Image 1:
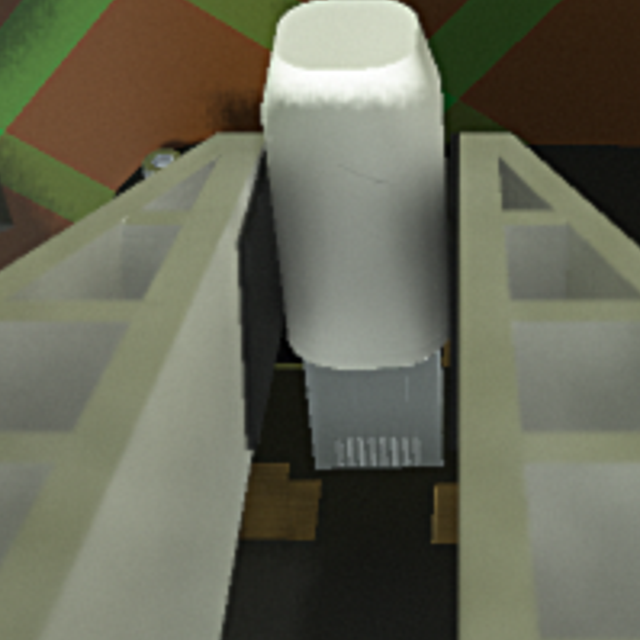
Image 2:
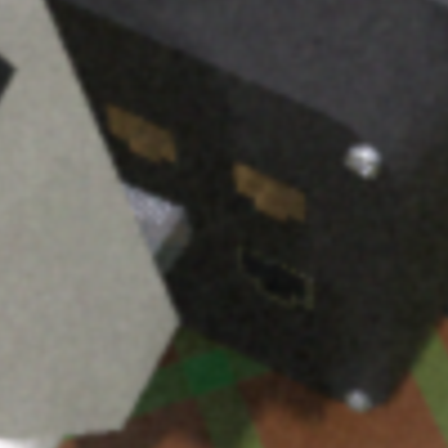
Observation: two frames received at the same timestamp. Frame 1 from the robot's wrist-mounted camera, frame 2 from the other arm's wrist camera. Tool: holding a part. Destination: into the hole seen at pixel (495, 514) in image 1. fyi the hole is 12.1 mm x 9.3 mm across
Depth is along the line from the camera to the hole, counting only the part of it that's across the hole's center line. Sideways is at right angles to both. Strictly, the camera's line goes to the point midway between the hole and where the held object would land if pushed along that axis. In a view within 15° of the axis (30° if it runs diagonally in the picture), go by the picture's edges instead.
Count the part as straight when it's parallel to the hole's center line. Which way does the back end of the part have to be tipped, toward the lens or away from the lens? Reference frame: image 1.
Toward the lens

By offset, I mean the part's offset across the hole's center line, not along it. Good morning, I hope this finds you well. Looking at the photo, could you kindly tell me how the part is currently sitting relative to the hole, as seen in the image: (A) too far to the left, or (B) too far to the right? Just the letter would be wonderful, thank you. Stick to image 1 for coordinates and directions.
A

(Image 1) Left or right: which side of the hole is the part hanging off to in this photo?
left
